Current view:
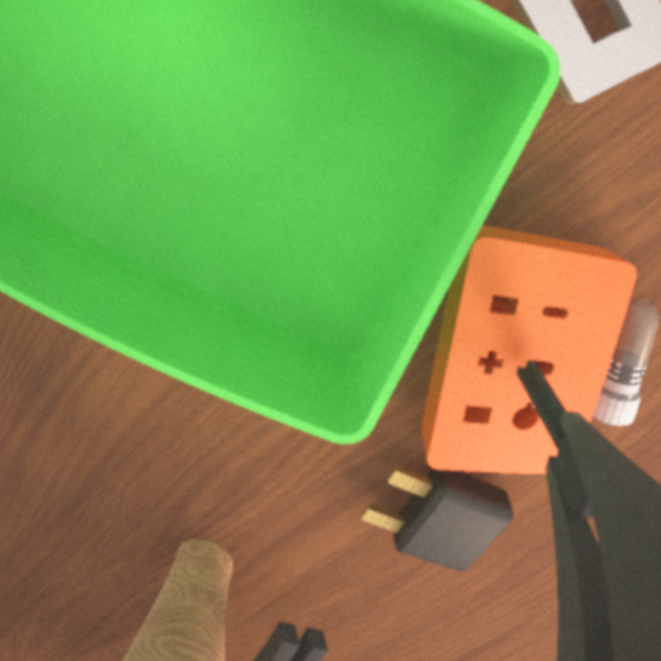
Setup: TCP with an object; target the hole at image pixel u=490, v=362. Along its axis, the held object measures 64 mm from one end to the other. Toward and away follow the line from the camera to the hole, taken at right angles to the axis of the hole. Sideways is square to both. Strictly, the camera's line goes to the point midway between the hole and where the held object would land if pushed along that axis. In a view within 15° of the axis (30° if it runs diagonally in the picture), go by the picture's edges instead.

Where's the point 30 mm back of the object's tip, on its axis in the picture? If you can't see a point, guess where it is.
(557, 421)

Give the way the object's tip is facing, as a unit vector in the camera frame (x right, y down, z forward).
[-0.13, -0.37, 0.92]

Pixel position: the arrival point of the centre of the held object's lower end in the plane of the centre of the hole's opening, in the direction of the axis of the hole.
(524, 365)

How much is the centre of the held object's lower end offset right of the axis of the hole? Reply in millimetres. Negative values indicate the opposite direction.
9.2

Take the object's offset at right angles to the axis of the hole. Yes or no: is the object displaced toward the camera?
No
